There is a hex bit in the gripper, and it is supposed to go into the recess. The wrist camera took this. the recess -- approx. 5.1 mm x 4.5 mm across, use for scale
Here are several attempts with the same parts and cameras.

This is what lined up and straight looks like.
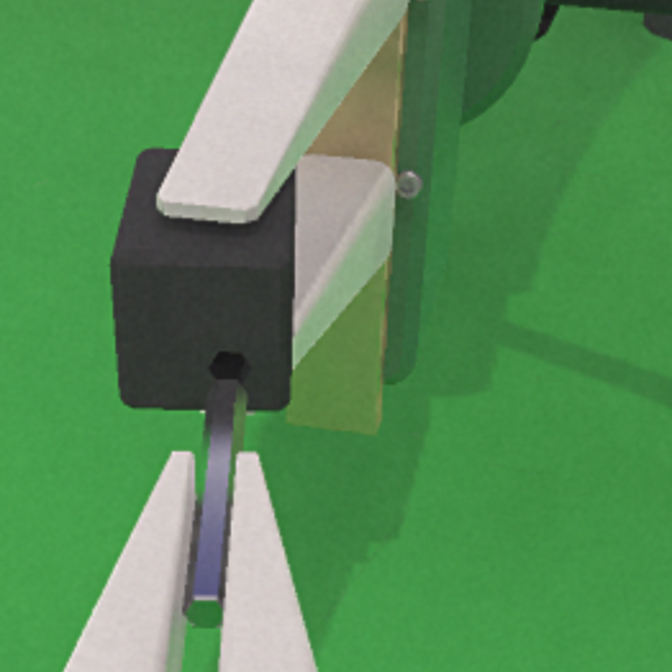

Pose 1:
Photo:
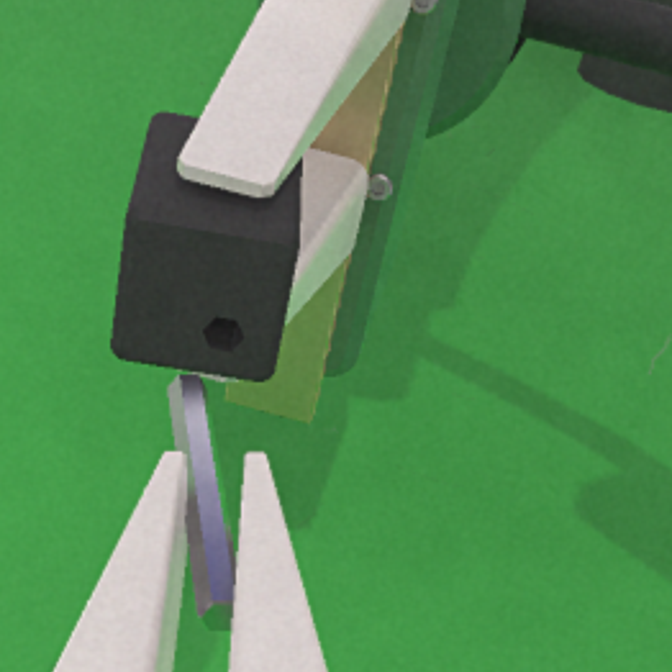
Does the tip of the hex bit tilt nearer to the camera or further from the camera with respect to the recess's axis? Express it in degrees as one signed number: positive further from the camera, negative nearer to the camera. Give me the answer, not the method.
-1
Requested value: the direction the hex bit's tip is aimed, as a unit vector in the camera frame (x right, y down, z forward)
[-0.14, -0.62, 0.77]

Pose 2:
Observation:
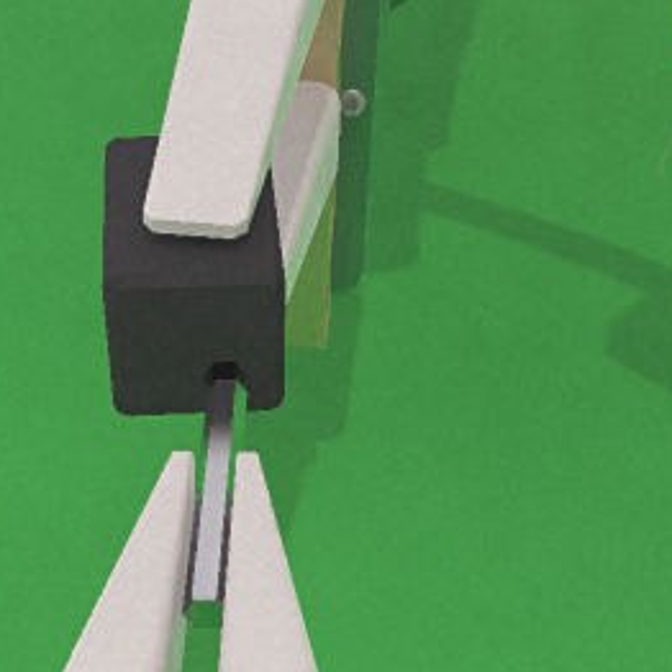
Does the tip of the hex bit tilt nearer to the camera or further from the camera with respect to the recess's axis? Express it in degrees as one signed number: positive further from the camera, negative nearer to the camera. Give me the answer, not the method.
9
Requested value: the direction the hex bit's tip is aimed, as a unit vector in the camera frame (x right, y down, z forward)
[0.02, -0.60, 0.80]

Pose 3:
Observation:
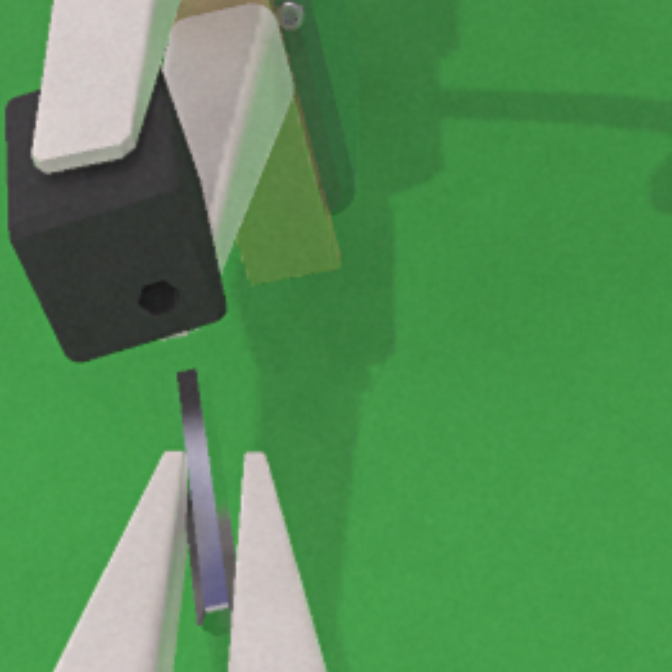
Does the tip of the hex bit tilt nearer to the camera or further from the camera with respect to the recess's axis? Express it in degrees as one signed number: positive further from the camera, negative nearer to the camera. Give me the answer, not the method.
3
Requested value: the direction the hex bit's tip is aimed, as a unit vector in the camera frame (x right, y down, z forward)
[-0.13, -0.65, 0.75]

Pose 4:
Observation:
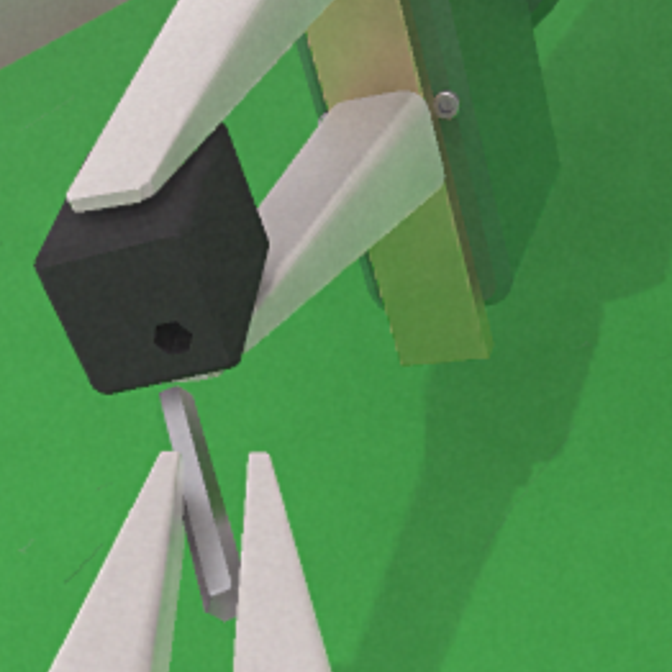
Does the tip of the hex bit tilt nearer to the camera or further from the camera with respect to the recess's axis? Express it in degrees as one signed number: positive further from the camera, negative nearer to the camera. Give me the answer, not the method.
10
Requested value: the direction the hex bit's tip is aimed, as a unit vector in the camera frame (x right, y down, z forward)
[-0.20, -0.55, 0.81]

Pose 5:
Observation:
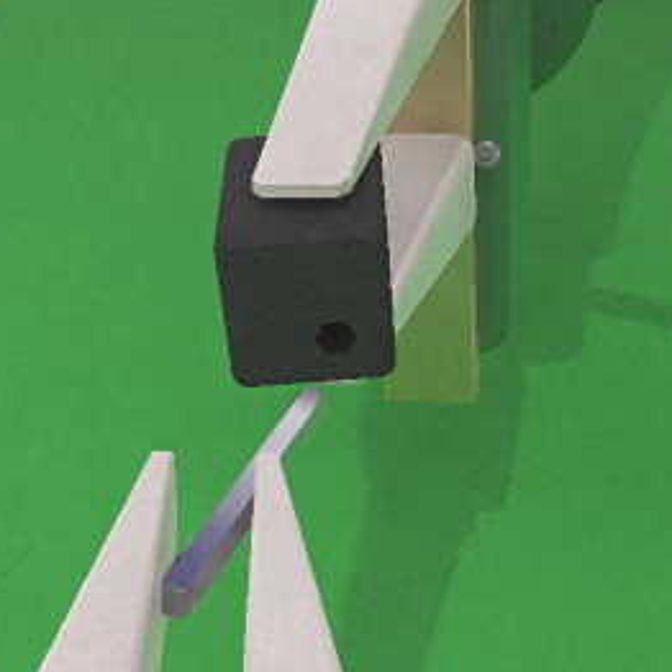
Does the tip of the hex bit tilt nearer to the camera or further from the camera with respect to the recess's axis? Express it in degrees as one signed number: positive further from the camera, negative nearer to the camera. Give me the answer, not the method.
2
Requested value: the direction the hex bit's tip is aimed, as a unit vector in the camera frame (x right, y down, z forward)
[0.36, -0.54, 0.76]

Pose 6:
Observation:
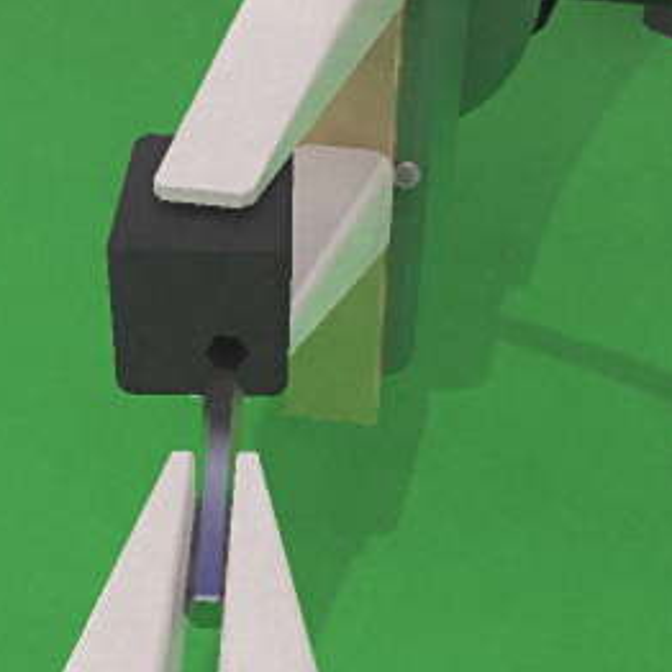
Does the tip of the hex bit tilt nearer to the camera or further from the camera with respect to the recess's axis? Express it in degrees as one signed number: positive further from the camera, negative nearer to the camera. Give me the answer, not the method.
0
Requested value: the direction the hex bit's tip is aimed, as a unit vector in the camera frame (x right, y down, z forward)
[0.00, -0.60, 0.80]

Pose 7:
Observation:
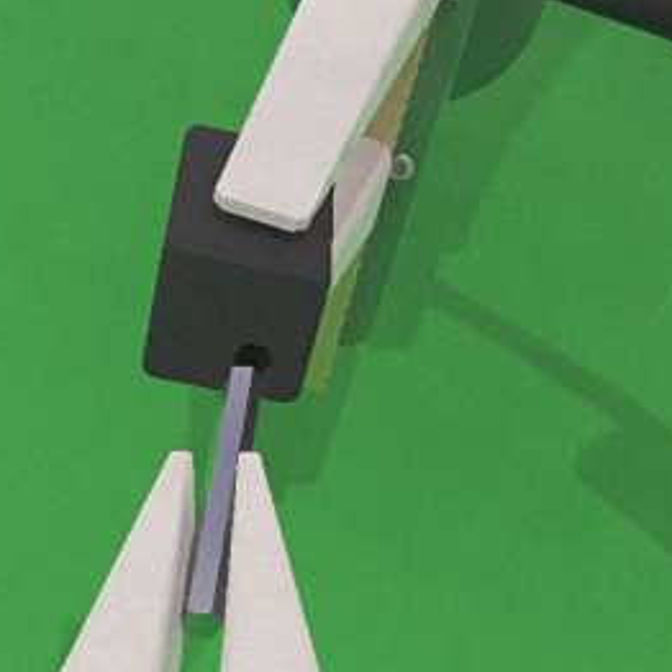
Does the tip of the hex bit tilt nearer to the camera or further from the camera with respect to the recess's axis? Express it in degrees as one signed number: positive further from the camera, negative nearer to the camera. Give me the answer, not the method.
-1
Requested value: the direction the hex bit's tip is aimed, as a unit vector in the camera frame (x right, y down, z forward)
[0.08, -0.67, 0.74]
